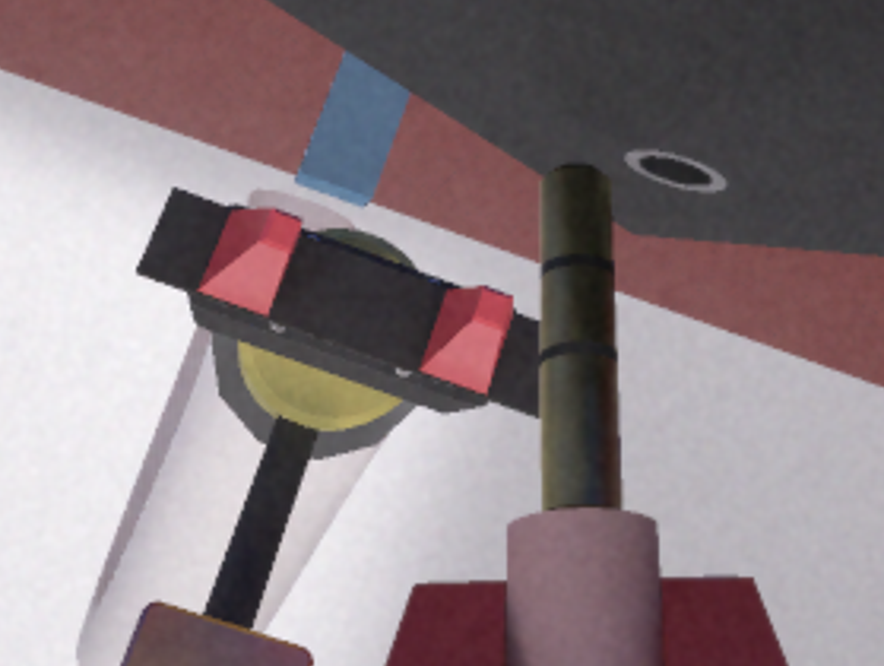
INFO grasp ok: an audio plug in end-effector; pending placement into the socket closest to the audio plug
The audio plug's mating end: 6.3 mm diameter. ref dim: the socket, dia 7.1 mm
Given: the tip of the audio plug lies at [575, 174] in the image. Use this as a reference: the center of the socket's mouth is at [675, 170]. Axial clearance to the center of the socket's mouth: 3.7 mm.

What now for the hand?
Swing the audio plug's back end 16° left and 12° farther from the camera, pivoting on its tip. Move the audio plug 8.6 mm right and 2.5 mm farther from the camera. Then guide it straight in.
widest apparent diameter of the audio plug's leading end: 49 px
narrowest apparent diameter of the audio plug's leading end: 22 px
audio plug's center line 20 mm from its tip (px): [579, 397]
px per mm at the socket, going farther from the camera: 3.2
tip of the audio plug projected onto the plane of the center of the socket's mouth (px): [587, 136]
